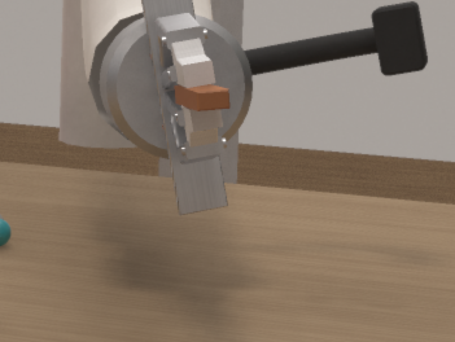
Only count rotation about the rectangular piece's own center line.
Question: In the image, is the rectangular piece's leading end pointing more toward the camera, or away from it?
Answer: toward
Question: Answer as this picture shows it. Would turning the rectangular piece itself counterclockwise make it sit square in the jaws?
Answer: yes
